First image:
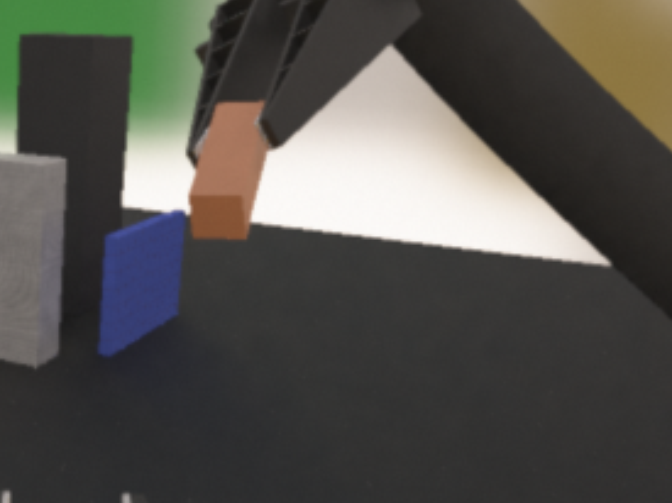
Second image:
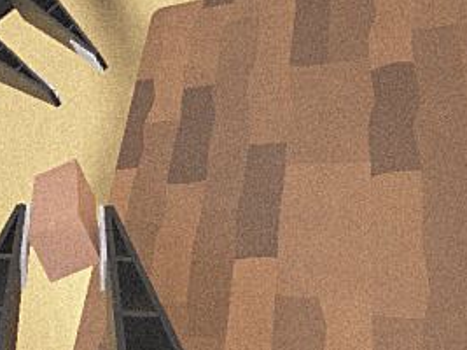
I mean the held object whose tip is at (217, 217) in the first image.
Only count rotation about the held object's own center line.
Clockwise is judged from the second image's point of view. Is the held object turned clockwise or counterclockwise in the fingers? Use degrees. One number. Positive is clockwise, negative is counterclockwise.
-26
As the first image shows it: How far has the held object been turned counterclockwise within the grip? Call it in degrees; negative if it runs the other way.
-26
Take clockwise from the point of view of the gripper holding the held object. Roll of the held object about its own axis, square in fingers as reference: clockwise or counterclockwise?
Counterclockwise
